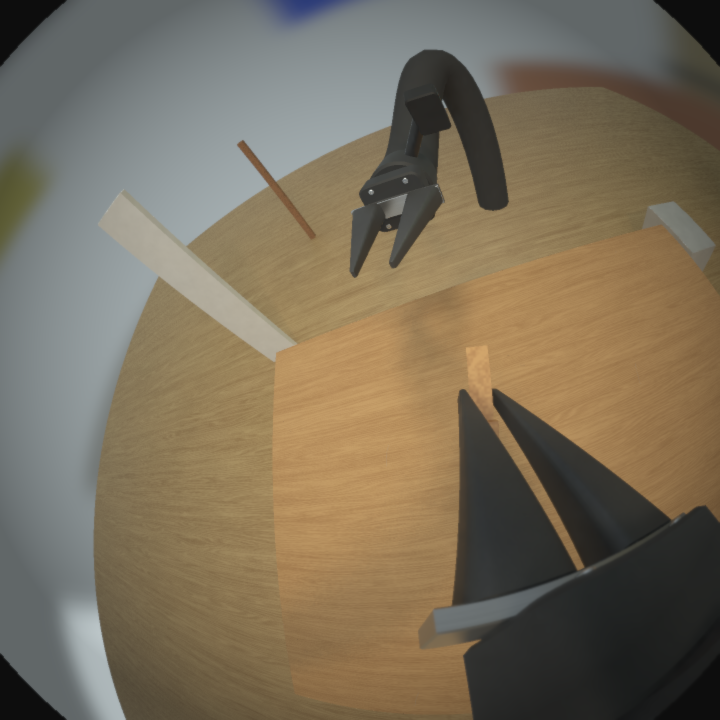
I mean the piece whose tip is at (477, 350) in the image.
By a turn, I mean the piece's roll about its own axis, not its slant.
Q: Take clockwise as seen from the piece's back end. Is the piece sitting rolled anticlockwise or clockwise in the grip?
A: anticlockwise

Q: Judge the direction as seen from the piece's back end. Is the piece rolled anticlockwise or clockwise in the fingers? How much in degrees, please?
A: 25 deg anticlockwise

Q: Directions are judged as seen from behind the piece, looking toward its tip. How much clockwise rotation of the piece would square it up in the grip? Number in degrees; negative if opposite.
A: 25
